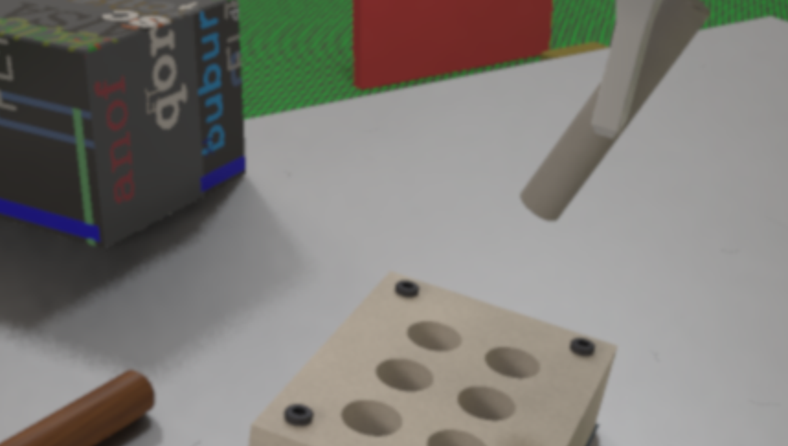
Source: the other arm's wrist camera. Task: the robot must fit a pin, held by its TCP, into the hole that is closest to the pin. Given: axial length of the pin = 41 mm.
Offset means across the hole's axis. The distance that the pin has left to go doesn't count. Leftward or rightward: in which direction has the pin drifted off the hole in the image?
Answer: Leftward

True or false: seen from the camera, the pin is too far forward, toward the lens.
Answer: False

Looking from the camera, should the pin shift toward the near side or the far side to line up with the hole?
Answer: Near side

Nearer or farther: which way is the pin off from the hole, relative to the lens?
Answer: Farther

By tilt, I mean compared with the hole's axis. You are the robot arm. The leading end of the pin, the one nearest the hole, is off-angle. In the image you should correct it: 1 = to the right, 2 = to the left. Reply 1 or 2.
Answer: 1

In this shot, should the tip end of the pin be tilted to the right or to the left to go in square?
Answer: It should be tilted to the right.

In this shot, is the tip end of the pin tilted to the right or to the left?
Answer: It's tilted to the left.
